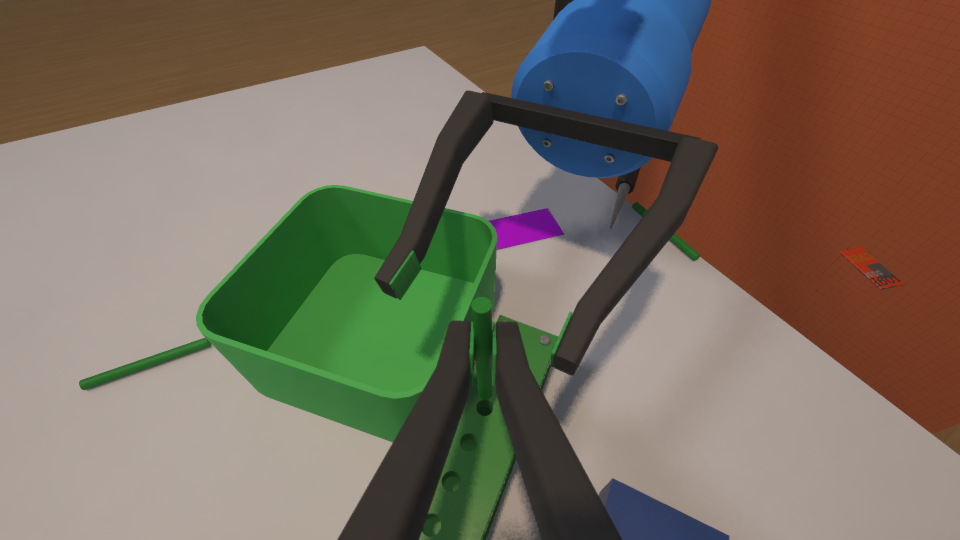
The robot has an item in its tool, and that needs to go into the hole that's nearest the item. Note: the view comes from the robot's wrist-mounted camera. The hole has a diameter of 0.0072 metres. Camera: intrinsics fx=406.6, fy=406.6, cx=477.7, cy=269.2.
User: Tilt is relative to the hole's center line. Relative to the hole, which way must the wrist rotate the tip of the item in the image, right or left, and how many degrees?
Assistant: Left, 2 degrees
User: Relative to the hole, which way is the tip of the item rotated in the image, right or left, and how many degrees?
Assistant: Right, 2 degrees
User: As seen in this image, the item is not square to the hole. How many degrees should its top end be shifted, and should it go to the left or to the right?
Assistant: 2 degrees, to the right
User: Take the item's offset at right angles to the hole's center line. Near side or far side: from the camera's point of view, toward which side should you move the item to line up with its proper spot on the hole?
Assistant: Near side
